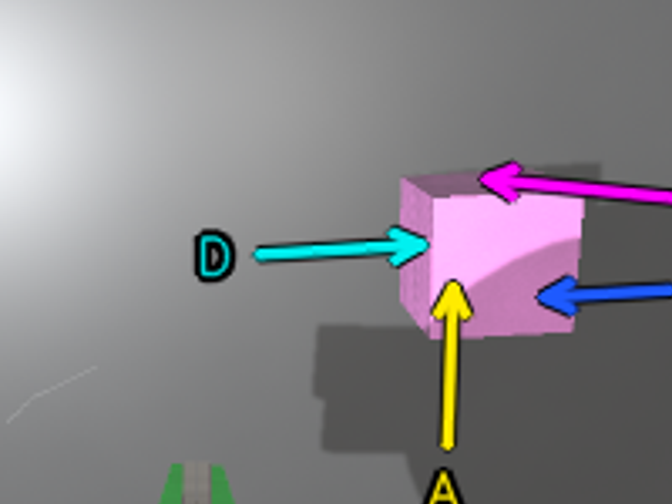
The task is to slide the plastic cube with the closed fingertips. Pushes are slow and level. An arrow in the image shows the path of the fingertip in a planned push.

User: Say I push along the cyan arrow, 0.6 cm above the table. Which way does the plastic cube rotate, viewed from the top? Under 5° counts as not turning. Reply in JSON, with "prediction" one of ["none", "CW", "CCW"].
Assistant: {"prediction": "none"}
